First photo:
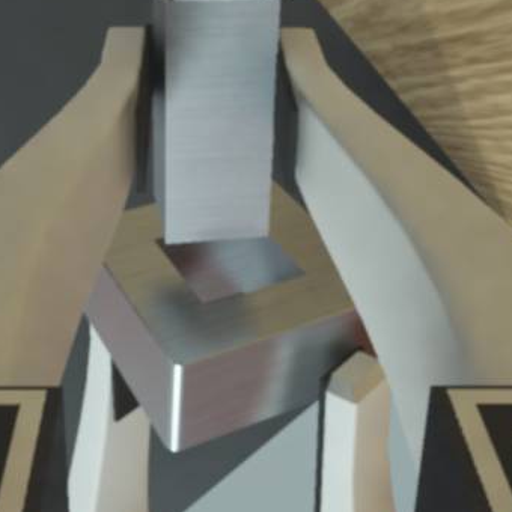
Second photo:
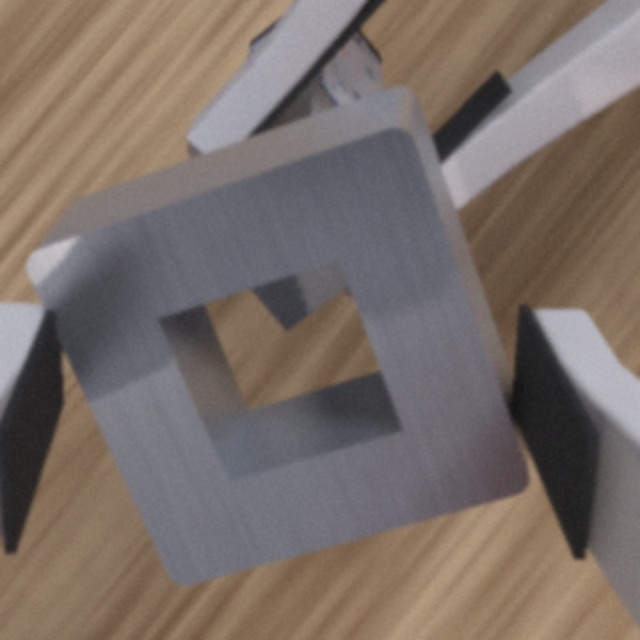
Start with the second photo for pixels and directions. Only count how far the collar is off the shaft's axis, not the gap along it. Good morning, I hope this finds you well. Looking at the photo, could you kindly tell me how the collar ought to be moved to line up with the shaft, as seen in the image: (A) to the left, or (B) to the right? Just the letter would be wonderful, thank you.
A
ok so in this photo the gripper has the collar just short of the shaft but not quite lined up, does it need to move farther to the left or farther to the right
farther to the left
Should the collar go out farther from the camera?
No
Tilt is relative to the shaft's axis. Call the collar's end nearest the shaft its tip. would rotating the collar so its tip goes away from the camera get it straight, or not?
yes
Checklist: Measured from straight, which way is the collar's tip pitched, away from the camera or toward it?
The tip is pitched 2° toward the camera.
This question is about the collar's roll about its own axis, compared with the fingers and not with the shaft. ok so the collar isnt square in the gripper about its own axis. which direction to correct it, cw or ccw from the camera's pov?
cw
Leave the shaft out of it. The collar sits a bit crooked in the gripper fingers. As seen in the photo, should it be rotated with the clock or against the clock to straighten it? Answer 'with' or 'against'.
with
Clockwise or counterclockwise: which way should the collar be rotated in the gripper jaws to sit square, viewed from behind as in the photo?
Clockwise
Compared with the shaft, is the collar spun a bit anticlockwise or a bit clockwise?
clockwise
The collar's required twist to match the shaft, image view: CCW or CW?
CCW
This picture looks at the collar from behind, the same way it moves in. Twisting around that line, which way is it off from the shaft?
Clockwise.
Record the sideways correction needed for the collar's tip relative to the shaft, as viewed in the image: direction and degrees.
Left, 3°
